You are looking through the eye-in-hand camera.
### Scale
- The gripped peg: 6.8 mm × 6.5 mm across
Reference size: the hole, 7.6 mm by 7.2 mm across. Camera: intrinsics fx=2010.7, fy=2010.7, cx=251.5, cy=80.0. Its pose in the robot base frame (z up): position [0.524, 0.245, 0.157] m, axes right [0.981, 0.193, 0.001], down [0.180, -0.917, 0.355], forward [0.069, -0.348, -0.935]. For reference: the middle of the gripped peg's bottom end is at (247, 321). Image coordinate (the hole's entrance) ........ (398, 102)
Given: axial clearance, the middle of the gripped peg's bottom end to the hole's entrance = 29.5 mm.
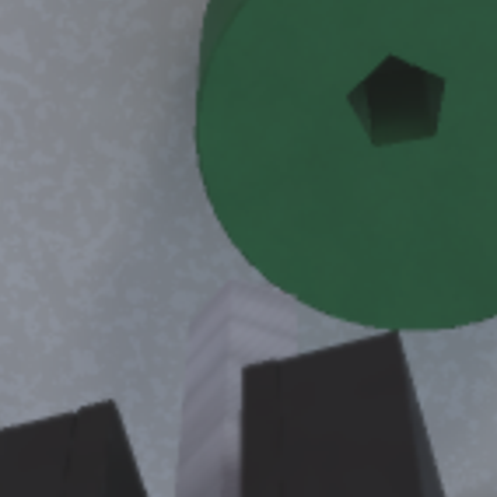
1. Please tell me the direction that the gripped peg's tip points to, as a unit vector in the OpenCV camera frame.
[0.01, -0.39, 0.92]
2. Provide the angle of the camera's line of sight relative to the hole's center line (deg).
22
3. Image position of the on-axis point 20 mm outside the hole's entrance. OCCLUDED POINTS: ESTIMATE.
(419, 214)
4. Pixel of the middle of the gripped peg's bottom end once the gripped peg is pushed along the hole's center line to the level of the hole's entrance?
(248, 139)
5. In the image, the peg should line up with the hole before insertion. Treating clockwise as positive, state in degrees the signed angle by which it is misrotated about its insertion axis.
-5°
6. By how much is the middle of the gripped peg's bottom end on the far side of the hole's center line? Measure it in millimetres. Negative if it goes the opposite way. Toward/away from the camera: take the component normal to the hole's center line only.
1.9
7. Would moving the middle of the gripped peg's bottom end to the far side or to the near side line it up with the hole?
near side
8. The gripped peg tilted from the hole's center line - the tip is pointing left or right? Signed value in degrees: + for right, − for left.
1
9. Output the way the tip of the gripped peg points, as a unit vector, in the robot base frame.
[0.01, 0.04, -1.00]
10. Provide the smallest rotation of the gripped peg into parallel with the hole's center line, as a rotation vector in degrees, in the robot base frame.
[-2, 0, 0]
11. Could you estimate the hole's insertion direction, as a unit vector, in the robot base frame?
[0.00, 0.00, -1.00]
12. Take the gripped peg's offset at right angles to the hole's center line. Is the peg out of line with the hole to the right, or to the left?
left
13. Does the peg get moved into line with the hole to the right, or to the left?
right
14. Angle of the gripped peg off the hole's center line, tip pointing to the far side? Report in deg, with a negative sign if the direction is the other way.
-2
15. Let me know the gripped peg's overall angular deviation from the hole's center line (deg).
2
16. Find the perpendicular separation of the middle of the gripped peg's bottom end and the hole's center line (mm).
11.6
